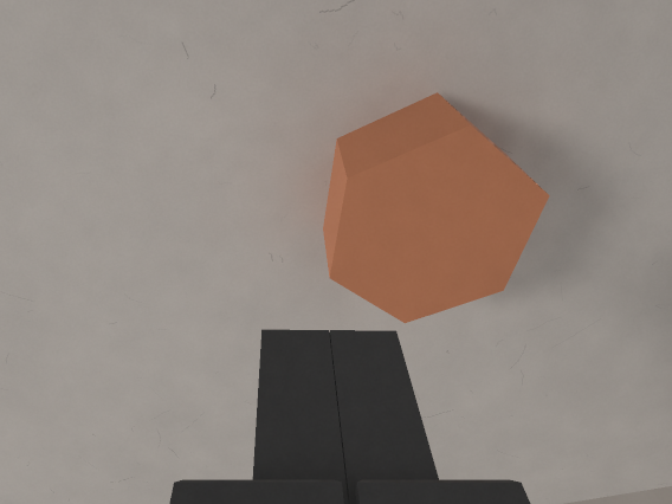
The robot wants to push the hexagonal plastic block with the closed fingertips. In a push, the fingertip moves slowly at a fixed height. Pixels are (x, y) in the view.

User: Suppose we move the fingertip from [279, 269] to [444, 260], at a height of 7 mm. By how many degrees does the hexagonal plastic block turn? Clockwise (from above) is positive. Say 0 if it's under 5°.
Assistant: -33

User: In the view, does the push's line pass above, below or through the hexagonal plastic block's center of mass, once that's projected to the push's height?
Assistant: Below it

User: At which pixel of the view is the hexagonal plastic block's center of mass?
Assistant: [420, 214]
